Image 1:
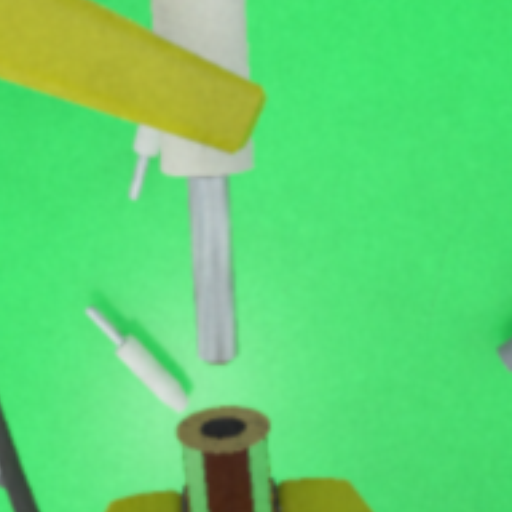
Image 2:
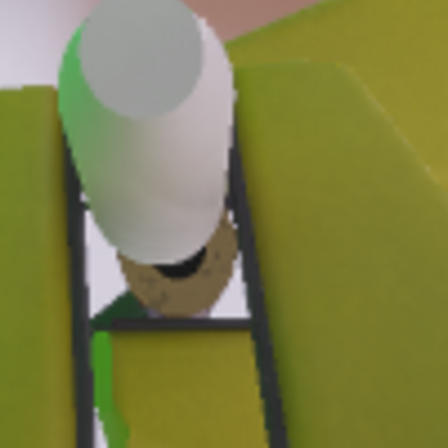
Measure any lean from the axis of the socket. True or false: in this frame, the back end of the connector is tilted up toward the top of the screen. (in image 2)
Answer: True
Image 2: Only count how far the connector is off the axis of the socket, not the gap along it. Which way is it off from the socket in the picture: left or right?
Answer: Left
